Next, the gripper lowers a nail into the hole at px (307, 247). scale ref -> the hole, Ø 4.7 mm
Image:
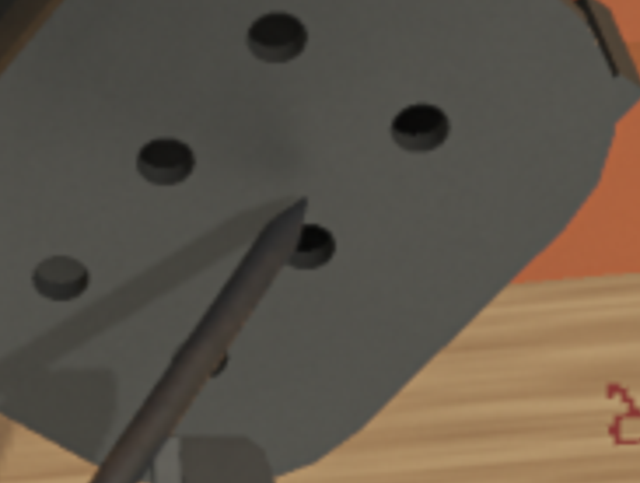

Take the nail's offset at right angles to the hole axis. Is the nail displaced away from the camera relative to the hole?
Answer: No

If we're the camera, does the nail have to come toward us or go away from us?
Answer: away from us

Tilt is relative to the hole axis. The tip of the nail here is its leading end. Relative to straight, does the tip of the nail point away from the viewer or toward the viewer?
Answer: toward

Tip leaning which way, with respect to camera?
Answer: Toward the camera.

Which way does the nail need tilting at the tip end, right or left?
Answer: Left

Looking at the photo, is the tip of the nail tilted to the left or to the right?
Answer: To the right.
